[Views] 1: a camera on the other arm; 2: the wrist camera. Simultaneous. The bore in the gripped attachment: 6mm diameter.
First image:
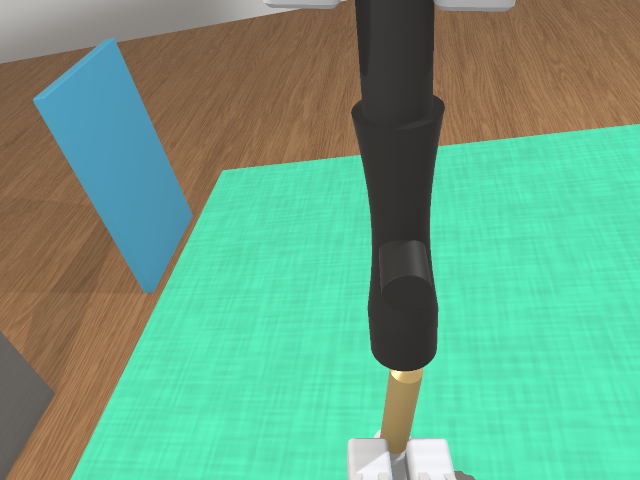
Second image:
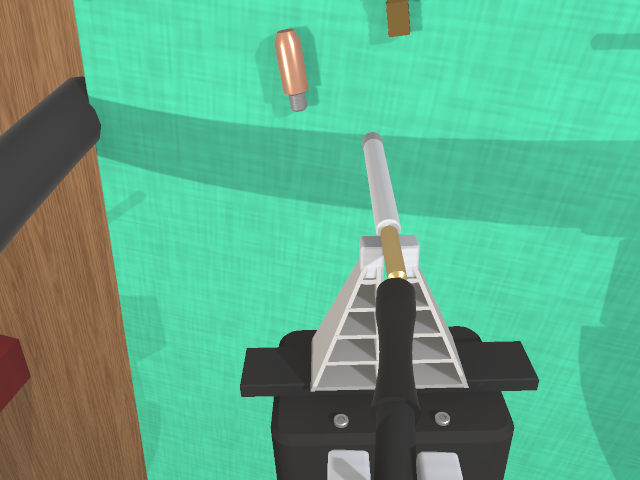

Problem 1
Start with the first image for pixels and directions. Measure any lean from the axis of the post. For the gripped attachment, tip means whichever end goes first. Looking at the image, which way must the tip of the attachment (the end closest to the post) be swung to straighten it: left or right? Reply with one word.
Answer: left
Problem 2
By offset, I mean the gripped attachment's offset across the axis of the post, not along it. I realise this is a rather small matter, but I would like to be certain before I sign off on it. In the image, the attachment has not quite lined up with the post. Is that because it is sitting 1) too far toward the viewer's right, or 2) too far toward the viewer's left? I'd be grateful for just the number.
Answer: 2
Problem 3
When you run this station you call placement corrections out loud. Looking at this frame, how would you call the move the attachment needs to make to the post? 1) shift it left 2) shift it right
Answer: 2
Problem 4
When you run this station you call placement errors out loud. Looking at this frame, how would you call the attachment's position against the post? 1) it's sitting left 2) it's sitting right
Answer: 1
